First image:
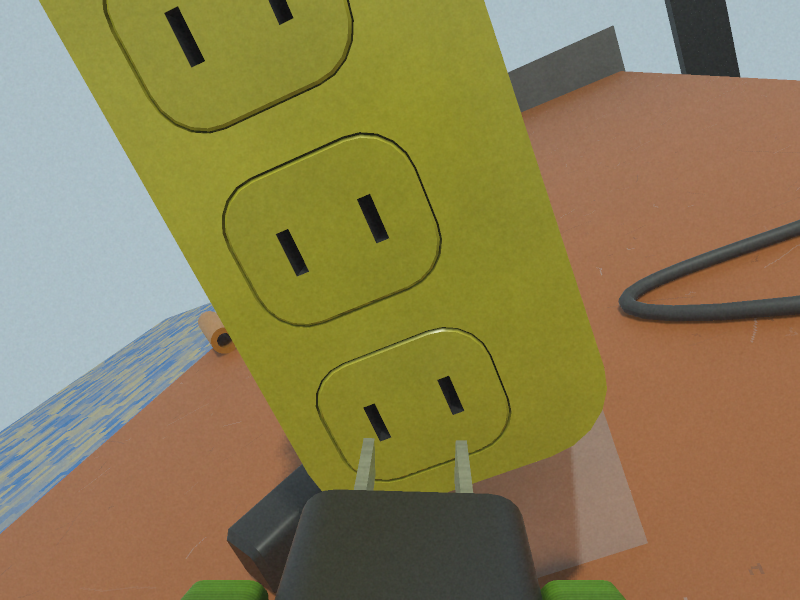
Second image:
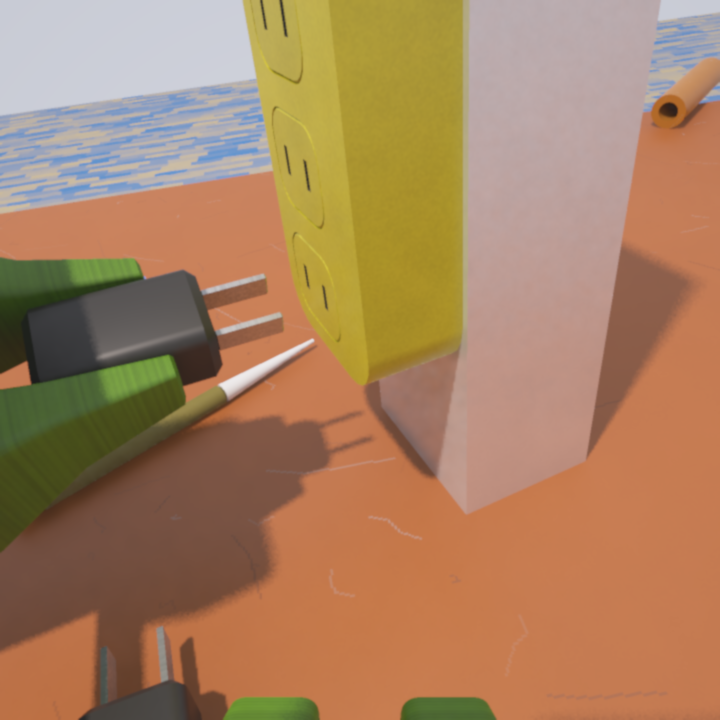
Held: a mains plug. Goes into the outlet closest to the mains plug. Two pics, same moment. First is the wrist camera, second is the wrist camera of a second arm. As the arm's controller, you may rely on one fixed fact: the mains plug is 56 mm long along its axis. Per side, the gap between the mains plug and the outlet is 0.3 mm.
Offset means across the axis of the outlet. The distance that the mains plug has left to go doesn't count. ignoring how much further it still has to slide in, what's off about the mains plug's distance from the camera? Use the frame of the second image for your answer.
it's too far
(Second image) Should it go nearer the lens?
Yes
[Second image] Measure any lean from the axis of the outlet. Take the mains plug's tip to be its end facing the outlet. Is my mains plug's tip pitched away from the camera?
No.
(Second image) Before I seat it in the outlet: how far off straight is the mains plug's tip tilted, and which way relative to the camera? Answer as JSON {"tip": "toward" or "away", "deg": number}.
{"tip": "toward", "deg": 2}
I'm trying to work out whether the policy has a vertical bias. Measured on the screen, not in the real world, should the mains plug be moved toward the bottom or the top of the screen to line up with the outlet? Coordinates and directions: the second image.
Top
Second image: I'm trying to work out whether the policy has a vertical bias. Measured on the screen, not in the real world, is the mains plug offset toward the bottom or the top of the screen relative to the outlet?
Bottom
